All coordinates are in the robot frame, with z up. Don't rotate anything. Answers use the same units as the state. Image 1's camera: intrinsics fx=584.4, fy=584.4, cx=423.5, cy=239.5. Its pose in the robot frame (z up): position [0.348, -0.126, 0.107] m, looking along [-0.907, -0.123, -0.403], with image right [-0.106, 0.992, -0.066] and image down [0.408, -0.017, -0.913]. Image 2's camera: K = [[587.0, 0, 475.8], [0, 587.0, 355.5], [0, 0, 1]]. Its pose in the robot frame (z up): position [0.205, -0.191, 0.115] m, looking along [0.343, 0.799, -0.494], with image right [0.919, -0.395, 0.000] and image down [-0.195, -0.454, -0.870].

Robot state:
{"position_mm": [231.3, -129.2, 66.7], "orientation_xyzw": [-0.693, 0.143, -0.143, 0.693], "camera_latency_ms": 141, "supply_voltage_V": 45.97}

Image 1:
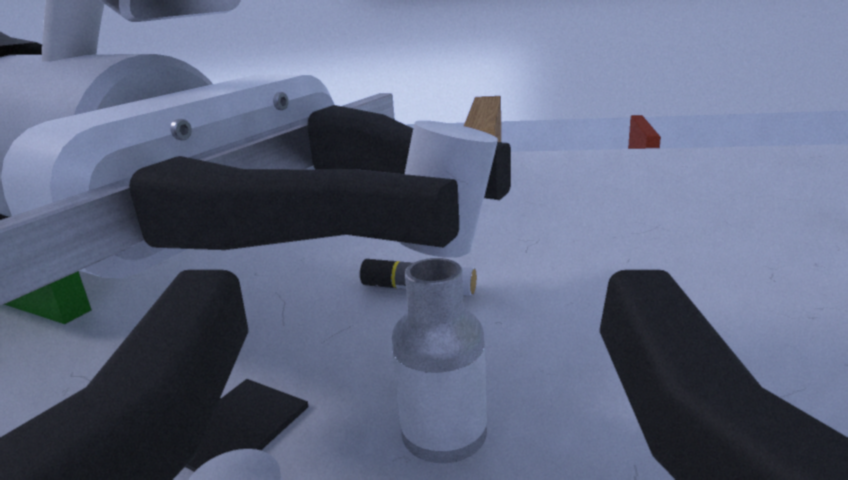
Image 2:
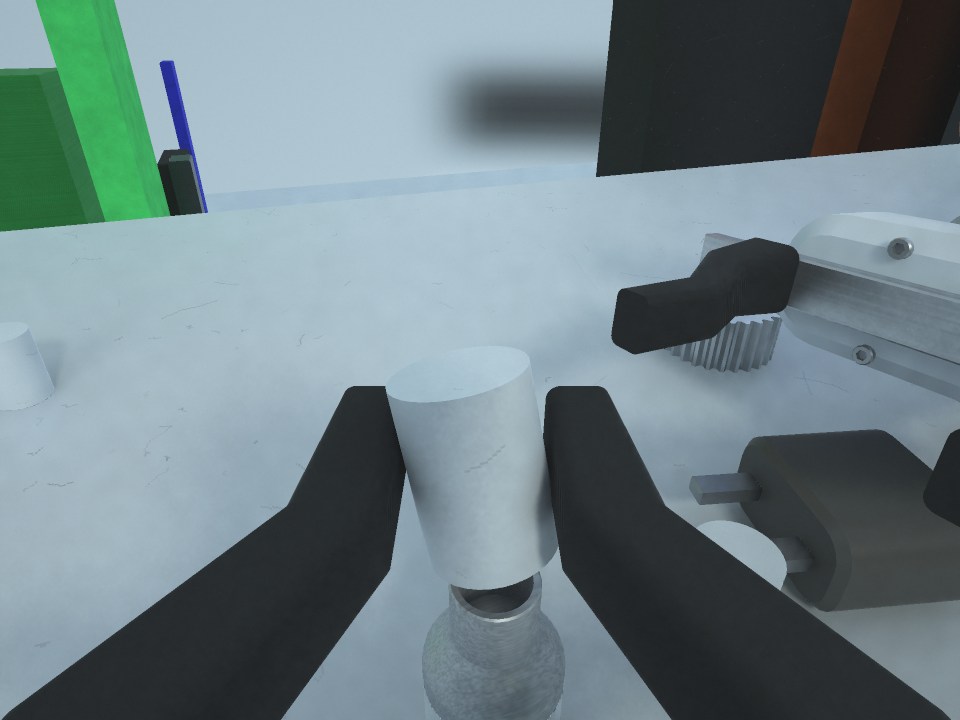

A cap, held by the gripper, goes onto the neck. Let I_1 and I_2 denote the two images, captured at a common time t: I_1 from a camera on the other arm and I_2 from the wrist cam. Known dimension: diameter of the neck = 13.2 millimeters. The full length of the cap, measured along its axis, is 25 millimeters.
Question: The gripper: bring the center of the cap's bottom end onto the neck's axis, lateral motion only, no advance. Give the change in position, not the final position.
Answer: [0.2, -0.1, 0.0]
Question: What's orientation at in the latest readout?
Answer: [-0.693, 0.143, -0.143, 0.693]
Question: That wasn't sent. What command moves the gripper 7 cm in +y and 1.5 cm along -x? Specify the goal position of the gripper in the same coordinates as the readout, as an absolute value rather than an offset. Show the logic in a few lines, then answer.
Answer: Now at [231.3, -129.2, 66.7]
Move by [-15.0, 70.0, 0.0]
x: 231.3 - 15.0 = 216.3
y: -129.2 + 70.0 = -59.2
z: 66.7 + 0.0 = 66.7
So: [216.3, -59.2, 66.7]
